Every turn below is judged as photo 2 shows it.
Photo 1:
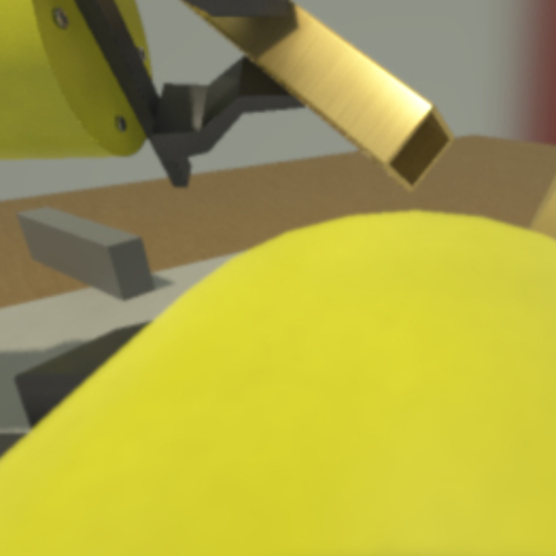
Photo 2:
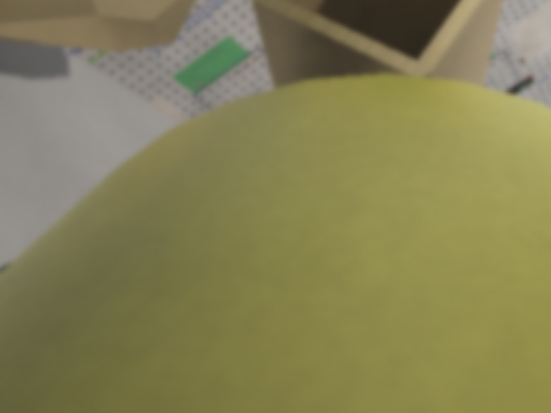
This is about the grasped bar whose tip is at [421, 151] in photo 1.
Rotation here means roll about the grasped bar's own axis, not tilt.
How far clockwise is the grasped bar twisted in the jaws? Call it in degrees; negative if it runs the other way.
30

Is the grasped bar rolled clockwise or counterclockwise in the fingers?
Clockwise

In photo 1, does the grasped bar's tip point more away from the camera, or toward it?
Toward
